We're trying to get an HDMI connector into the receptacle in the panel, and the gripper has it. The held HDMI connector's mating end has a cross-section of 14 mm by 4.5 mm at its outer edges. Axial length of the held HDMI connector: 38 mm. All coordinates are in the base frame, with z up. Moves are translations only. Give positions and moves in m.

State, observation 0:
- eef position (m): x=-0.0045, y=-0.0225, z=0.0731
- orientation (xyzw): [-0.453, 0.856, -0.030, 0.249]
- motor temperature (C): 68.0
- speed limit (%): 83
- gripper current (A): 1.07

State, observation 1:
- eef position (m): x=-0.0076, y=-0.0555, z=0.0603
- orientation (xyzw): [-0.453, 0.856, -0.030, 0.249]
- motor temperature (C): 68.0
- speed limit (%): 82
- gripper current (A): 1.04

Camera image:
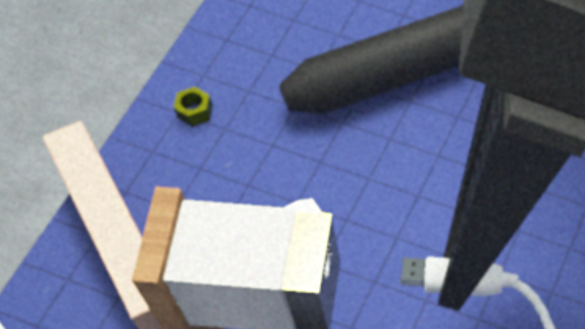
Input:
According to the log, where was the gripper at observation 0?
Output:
x=-0.0045, y=-0.0225, z=0.0731
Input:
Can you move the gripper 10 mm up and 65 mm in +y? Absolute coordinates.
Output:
x=-0.0076, y=0.0095, z=0.0703
